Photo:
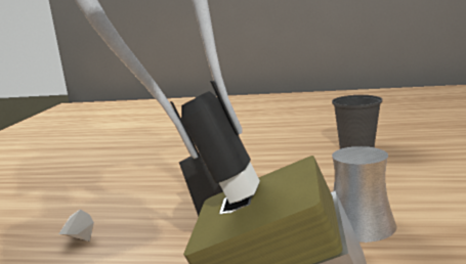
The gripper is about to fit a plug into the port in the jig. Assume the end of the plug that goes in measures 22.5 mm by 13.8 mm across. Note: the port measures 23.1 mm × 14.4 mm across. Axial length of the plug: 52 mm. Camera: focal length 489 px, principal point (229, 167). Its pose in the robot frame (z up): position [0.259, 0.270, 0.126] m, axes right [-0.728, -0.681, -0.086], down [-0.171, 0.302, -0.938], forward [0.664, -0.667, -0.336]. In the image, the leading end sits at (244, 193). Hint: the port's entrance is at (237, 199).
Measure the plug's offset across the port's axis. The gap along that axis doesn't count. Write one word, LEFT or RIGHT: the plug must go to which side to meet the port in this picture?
LEFT
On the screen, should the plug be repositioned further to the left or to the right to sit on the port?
It should be repositioned further to the left.
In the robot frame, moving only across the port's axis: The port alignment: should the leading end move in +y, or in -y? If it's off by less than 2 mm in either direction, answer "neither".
+y
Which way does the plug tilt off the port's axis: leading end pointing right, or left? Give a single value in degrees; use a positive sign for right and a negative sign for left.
0.0
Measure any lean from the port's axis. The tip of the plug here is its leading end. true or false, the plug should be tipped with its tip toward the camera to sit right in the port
false
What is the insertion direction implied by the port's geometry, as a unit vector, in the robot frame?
[-0.30, -0.22, -0.93]
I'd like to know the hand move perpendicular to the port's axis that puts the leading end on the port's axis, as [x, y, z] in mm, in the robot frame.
[3.1, 3.5, -1.8]
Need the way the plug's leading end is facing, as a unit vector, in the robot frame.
[-0.39, -0.14, -0.91]
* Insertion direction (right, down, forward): [0.44, 0.86, 0.26]
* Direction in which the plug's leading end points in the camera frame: [0.46, 0.88, 0.14]
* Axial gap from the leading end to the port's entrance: 1.5 mm
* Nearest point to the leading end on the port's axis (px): (235, 197)
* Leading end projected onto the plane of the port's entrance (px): (246, 195)
